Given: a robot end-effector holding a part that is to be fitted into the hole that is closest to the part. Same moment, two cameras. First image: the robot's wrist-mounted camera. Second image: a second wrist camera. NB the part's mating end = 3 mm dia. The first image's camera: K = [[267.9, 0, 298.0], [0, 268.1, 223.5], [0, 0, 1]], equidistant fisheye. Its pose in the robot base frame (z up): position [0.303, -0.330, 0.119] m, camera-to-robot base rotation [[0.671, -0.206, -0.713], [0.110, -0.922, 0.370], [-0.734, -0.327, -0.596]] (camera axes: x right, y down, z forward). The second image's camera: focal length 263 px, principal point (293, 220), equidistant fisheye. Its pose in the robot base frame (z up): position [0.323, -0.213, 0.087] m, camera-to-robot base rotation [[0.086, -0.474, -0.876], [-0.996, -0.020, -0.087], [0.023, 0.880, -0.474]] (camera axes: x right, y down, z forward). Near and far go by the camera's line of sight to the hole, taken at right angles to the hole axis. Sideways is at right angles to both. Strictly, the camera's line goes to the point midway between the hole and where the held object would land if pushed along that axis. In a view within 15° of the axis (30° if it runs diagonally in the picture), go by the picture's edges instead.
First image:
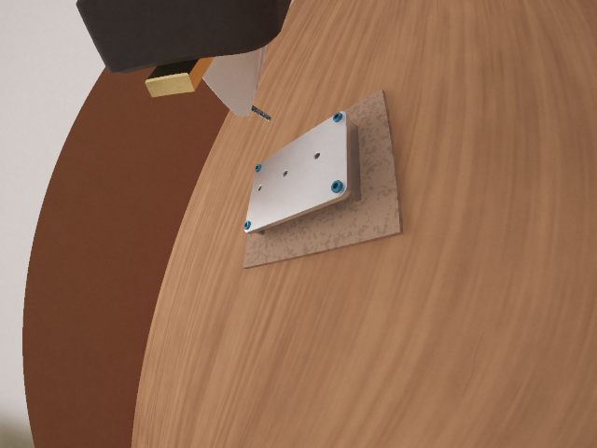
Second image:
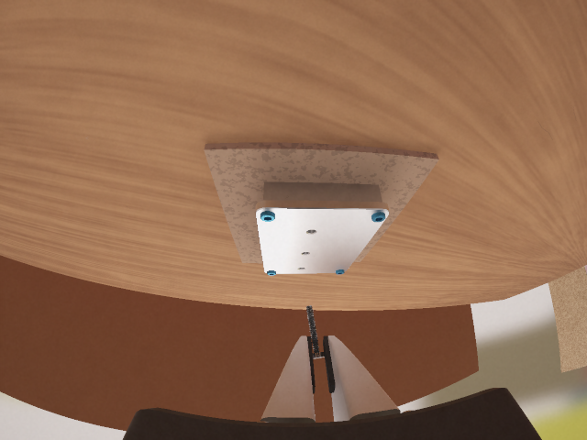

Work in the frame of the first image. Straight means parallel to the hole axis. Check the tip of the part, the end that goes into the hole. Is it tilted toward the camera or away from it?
Away from it
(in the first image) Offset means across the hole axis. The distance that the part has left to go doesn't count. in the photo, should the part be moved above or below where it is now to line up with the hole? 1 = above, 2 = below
2
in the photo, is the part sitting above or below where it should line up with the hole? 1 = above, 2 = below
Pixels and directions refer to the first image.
1
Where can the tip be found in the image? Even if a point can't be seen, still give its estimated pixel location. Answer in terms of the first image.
(269, 119)
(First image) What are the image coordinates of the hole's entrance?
(316, 155)
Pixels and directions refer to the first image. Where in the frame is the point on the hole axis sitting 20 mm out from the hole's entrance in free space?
(291, 138)
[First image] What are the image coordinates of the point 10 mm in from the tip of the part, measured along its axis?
(255, 110)
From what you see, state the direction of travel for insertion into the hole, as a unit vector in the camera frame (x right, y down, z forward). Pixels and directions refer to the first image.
[0.73, 0.33, 0.60]
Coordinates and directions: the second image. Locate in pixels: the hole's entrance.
(311, 231)
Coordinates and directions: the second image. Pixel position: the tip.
(309, 306)
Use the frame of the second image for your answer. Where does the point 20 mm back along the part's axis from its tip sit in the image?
(316, 350)
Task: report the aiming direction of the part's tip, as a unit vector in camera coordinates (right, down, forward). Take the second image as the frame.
[-0.14, -0.82, 0.55]
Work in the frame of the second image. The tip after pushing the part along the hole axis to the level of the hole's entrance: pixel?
(305, 231)
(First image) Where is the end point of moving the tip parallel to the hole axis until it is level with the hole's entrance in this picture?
(318, 151)
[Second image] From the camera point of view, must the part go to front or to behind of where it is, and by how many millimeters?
To behind, 1.2 mm
